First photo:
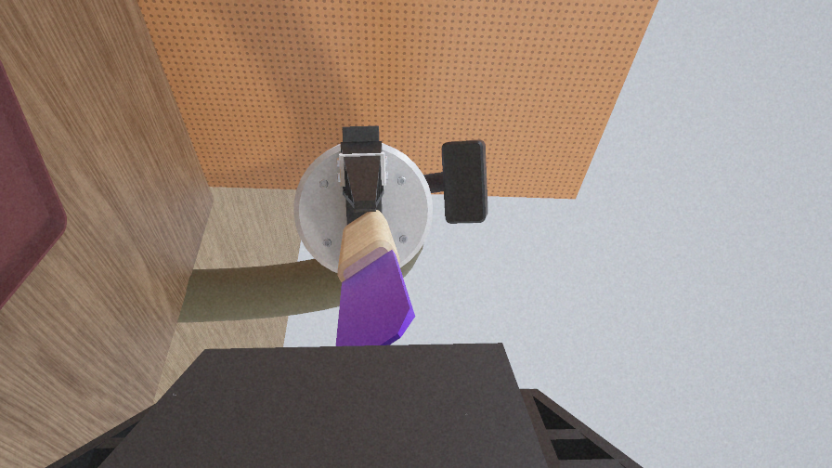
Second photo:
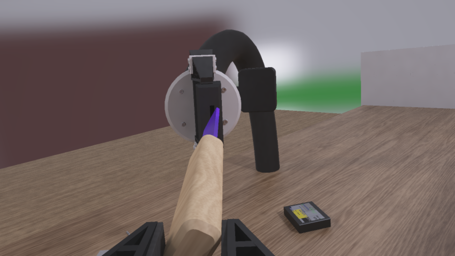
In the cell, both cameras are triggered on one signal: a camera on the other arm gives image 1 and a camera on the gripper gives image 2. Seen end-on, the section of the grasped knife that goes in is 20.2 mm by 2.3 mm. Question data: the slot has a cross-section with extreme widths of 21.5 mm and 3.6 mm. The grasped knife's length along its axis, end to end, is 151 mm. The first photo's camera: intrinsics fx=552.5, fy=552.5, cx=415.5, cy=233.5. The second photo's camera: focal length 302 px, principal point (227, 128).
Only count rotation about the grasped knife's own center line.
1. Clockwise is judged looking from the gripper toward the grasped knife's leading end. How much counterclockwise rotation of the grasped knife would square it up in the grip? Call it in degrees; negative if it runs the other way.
+31.2
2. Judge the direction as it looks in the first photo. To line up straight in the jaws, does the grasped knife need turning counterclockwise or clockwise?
Clockwise
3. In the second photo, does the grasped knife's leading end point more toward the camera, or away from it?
Away
